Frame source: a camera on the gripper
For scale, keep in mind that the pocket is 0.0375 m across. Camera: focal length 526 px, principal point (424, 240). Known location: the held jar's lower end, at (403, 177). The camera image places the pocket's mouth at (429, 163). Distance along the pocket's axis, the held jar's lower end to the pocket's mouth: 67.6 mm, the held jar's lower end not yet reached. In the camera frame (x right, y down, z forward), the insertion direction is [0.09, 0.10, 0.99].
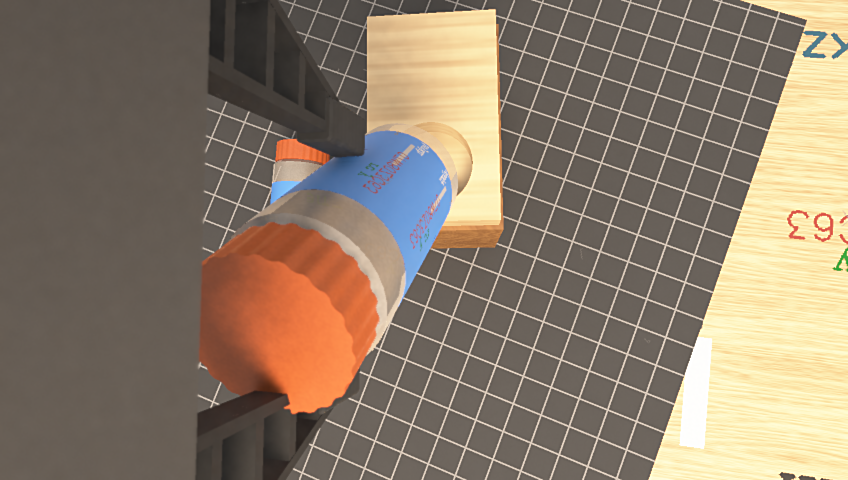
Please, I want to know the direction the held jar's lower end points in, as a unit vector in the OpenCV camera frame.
[0.25, -0.43, 0.87]

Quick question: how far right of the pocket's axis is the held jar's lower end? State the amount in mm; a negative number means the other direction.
-2.6

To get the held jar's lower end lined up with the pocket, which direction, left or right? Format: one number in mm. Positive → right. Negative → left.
2.6

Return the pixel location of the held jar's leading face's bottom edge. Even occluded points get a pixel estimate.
(411, 223)

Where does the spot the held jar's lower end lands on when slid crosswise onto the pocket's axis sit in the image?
(412, 109)

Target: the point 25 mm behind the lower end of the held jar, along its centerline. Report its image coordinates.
(376, 209)

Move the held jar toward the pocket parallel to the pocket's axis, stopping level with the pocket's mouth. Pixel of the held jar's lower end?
(423, 212)

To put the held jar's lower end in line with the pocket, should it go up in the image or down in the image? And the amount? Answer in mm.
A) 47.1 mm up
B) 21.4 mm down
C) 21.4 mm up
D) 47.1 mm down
C

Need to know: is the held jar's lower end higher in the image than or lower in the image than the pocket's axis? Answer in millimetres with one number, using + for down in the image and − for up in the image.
21.4

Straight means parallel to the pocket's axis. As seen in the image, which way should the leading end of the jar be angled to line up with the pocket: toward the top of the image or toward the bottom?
bottom

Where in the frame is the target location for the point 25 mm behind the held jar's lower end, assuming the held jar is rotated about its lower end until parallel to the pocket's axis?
(391, 156)

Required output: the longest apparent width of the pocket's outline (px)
86 px

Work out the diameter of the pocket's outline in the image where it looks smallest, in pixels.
83 px
